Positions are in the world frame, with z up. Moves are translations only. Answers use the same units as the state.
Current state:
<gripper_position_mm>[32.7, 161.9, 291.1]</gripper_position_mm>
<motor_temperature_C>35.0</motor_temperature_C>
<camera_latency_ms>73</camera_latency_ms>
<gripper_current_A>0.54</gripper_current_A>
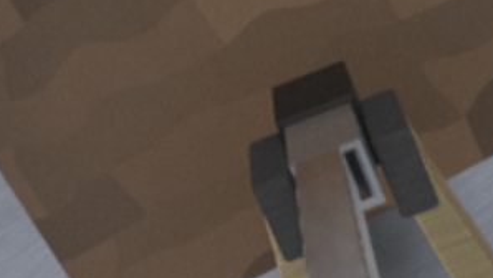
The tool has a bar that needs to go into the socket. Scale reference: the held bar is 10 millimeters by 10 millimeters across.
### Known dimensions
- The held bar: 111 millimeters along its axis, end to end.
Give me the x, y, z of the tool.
[32.7, 161.9, 291.1]
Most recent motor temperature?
35.0 C
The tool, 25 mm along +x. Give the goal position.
[57.7, 161.9, 291.1]
